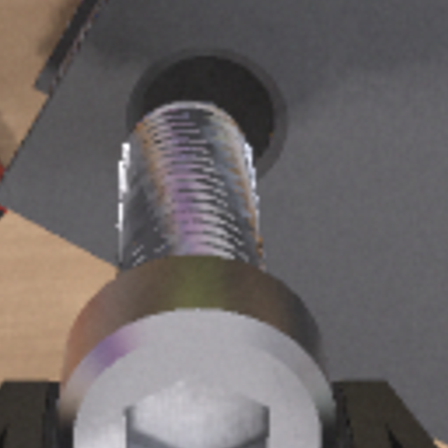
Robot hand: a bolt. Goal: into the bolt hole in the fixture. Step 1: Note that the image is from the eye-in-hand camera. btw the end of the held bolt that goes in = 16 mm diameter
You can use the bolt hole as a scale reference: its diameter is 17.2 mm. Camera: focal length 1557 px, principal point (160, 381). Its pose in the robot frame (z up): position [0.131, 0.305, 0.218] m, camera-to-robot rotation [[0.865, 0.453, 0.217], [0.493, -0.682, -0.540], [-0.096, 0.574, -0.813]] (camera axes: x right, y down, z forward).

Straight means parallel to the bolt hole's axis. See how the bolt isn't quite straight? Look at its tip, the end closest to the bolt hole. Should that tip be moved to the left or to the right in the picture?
Right

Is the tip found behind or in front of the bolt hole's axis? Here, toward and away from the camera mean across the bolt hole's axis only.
behind

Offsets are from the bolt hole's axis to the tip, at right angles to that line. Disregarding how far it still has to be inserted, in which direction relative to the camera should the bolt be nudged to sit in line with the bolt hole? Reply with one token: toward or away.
toward

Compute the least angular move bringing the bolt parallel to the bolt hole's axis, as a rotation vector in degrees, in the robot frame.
[6, -3, 0]

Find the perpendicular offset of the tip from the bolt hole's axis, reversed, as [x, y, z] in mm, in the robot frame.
[1.3, 1.3, 0.0]

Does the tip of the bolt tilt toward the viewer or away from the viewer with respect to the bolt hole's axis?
away

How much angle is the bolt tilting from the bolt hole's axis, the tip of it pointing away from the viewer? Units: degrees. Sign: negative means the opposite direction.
5.0

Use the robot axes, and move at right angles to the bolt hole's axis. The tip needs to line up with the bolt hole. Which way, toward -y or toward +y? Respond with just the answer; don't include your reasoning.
+y

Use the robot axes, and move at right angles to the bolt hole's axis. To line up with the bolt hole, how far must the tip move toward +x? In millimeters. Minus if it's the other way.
1

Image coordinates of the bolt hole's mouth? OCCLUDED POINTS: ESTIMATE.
(206, 123)

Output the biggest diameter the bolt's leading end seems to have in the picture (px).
118 px

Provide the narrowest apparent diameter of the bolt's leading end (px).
110 px

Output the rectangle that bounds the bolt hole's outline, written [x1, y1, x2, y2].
[140, 60, 274, 183]

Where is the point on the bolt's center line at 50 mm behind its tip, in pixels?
(194, 366)

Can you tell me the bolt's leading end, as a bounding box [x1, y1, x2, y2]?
[127, 103, 245, 213]

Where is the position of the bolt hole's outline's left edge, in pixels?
(140, 111)

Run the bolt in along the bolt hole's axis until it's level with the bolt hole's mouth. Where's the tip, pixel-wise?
(192, 126)

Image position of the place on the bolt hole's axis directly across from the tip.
(201, 156)
